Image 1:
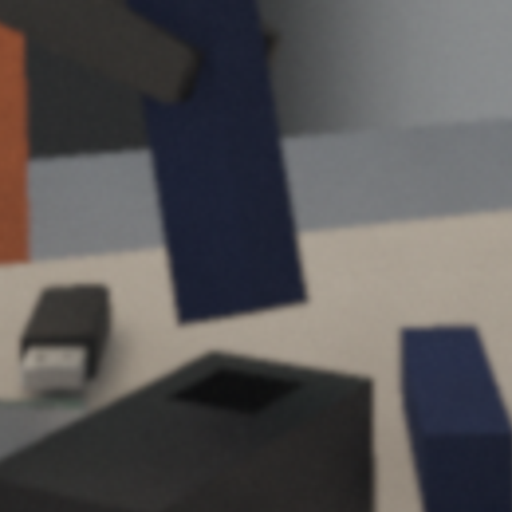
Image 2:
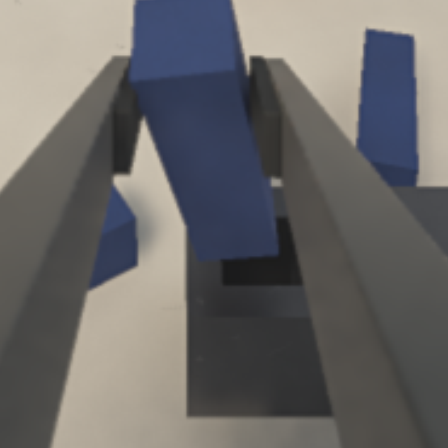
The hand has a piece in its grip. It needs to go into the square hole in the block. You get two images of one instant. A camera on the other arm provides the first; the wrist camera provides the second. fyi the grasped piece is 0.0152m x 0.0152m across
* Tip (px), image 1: [244, 314]
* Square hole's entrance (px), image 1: [236, 390]
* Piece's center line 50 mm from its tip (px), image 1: [193, 8]
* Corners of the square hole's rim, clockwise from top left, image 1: [164, 398], [221, 367], [307, 382], [252, 415]
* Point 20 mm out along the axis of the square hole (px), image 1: [234, 265]
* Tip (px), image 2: [235, 217]
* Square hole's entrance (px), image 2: [260, 249]
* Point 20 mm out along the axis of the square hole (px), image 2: [263, 171]
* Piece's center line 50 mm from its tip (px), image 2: [190, 63]
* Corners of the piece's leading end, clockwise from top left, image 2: [196, 182], [270, 175], [278, 254], [198, 261]
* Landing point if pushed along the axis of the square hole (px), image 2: [234, 256]
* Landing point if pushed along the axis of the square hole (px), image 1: [245, 378]
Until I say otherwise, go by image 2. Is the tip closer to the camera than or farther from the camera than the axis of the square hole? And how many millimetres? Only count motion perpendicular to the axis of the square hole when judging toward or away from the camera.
Closer, 2.3 mm
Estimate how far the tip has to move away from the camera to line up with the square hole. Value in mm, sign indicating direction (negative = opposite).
2.3
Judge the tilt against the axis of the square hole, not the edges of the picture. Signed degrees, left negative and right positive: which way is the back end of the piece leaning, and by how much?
-8°
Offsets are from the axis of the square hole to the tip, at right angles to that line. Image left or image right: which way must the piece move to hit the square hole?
Image right
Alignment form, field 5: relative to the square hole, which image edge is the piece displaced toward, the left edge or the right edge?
Left edge
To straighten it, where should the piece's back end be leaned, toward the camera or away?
It should be leaned away from the camera.
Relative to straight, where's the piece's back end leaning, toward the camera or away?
It's leaning toward the camera.
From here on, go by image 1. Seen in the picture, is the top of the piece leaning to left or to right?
left
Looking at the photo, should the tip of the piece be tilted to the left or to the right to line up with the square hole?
To the left.
